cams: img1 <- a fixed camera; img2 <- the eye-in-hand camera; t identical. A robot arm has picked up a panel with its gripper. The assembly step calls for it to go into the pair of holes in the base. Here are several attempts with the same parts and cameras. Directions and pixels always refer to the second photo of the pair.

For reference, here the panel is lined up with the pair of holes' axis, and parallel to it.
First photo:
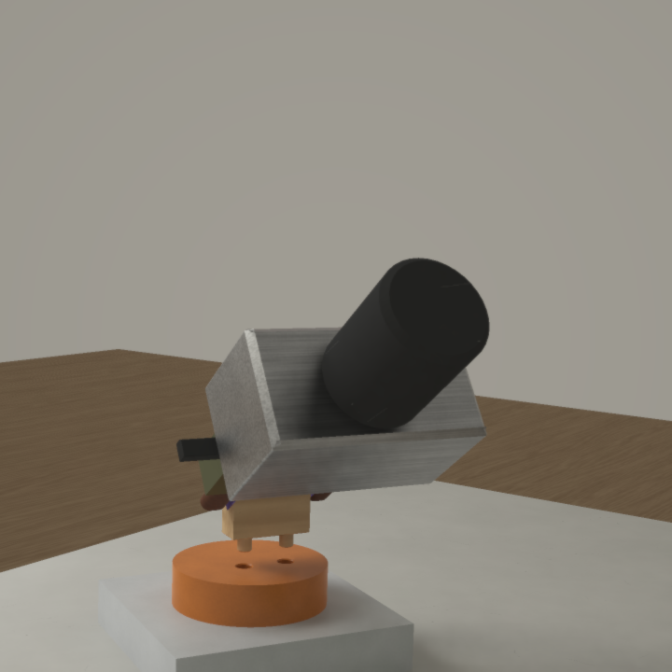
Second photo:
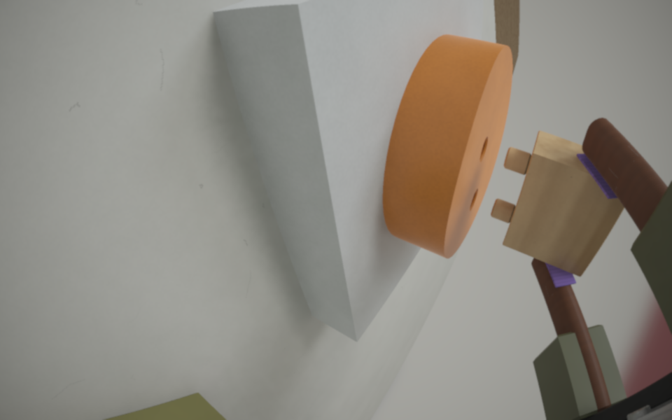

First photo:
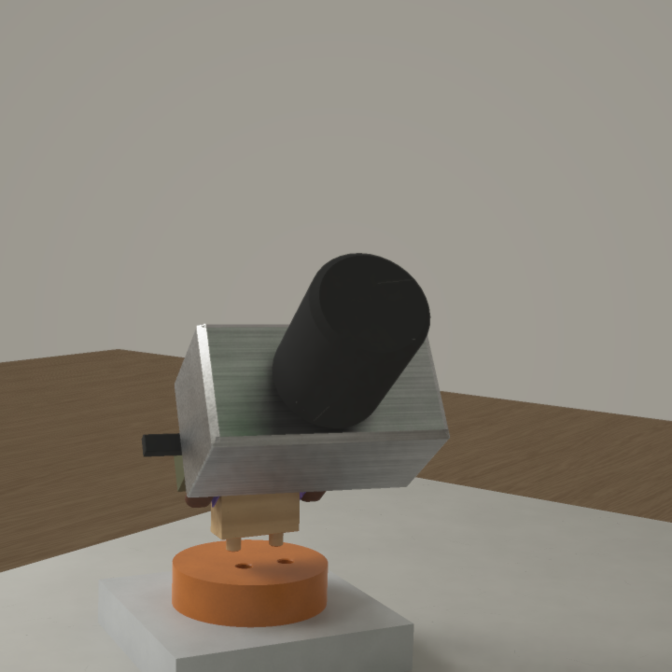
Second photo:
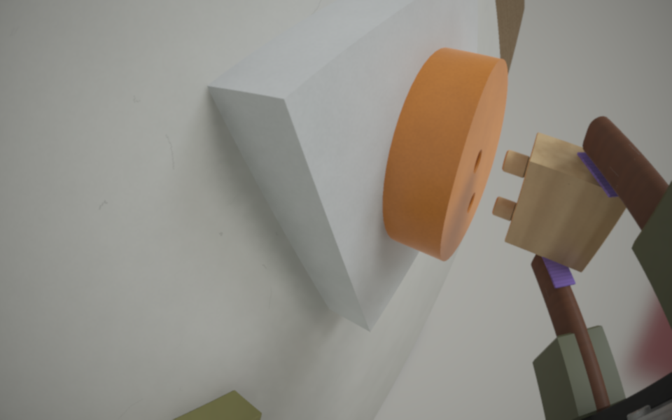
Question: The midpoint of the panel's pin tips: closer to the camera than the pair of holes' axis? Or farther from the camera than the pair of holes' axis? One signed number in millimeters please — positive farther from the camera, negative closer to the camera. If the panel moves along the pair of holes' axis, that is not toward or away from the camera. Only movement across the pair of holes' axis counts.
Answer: -6.6
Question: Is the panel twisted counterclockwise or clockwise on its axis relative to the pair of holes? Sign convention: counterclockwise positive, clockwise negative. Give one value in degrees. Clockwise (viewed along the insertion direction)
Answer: -1
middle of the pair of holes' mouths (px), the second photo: (474, 183)
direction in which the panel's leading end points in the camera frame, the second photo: [-0.81, -0.33, 0.48]

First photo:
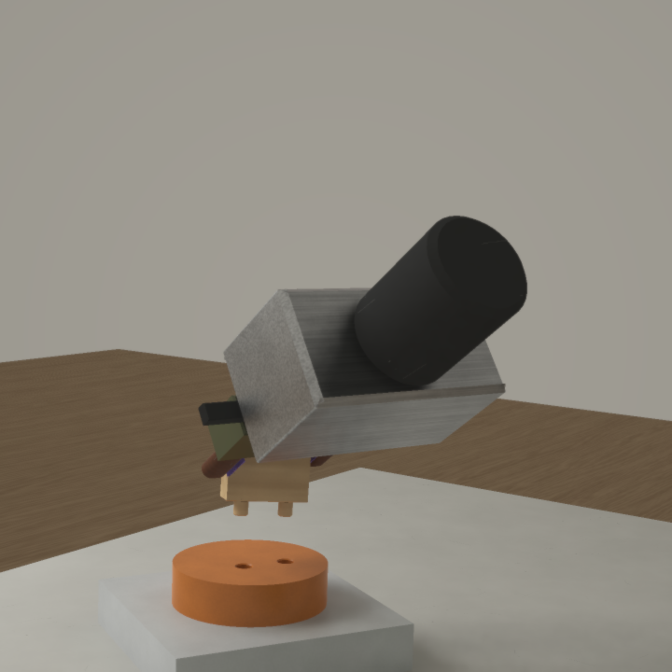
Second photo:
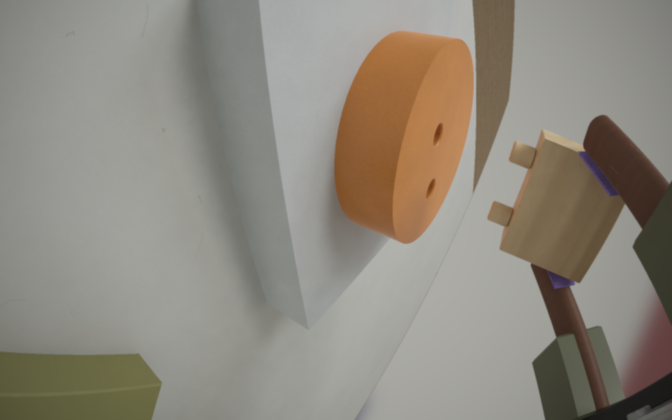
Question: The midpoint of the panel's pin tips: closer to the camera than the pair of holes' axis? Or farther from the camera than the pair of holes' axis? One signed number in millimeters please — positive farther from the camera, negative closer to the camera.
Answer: -1.4
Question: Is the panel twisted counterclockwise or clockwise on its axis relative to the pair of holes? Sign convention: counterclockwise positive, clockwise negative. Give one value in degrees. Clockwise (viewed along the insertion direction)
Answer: -10
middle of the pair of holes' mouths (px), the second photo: (434, 163)
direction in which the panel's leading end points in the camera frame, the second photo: [-0.86, -0.36, 0.37]

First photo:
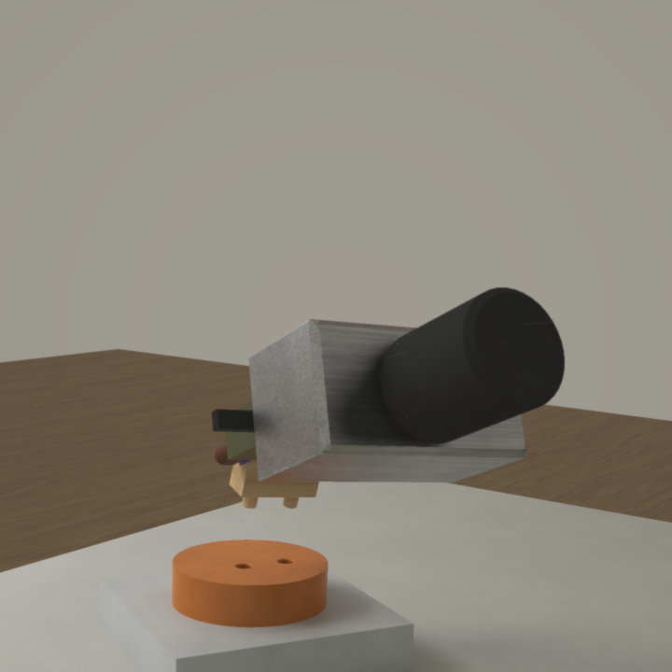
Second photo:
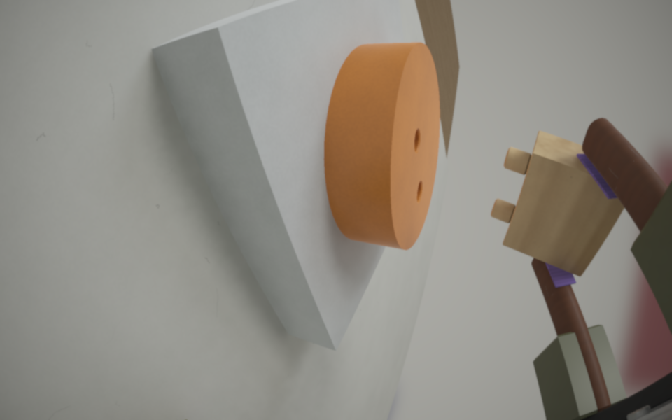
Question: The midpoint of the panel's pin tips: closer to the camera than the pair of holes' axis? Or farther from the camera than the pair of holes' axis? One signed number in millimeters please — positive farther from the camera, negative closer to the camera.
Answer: -3.0
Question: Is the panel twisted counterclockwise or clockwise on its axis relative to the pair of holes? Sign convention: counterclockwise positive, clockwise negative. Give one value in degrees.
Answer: +2
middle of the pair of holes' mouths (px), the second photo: (418, 167)
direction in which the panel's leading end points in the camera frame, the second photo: [-0.81, -0.34, 0.47]

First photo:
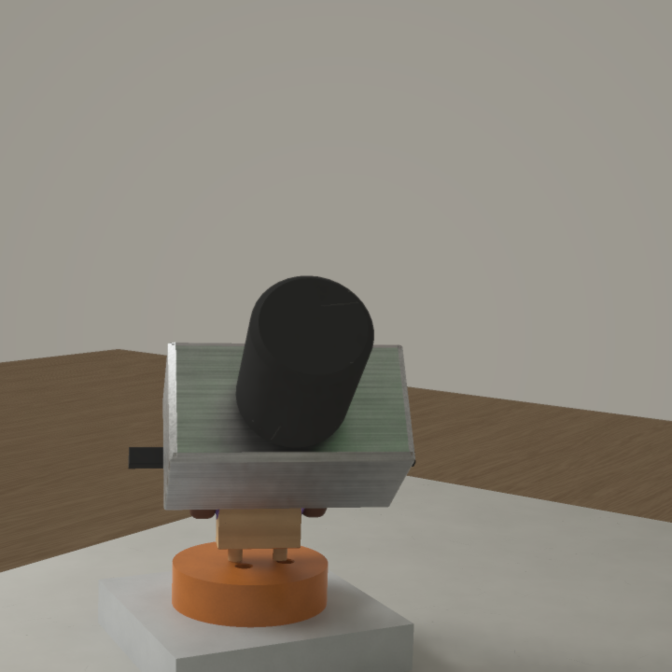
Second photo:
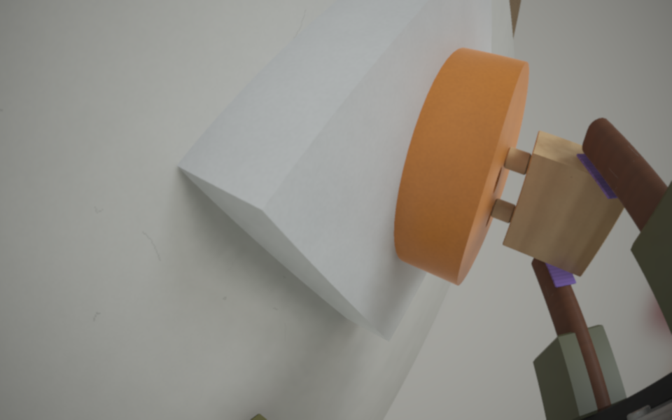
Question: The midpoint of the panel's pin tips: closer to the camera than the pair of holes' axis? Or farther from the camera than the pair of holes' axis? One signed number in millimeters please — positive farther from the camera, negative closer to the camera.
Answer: +2.2
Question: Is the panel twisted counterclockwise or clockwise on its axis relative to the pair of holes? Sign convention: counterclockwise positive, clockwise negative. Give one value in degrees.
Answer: -17
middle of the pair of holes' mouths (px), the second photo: (493, 199)
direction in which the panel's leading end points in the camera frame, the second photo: [-0.81, -0.34, 0.47]

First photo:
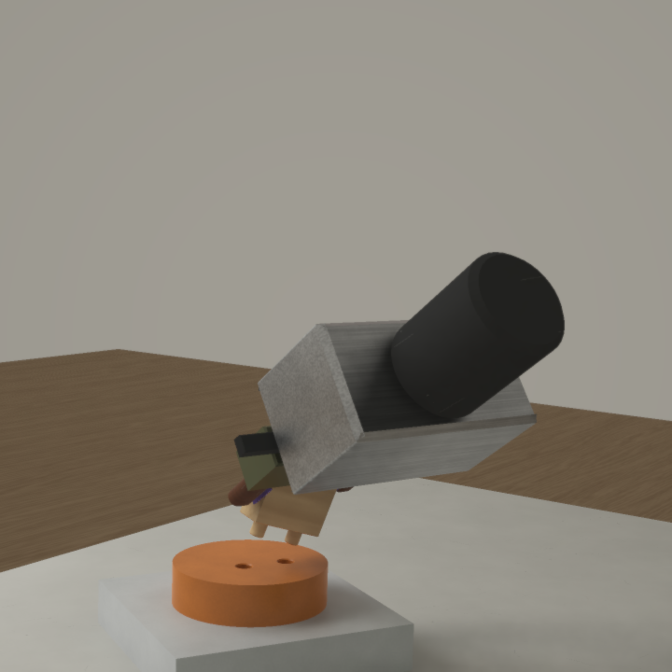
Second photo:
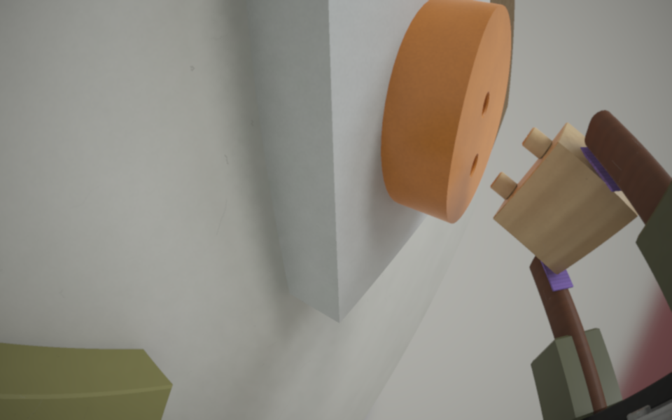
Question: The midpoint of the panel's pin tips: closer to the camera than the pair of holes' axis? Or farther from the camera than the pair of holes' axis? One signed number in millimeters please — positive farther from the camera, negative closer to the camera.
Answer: +1.7
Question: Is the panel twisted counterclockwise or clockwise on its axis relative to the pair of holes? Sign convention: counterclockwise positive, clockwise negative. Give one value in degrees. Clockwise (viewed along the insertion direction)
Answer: +10
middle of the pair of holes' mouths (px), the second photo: (480, 136)
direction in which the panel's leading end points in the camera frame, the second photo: [-0.73, -0.62, 0.29]
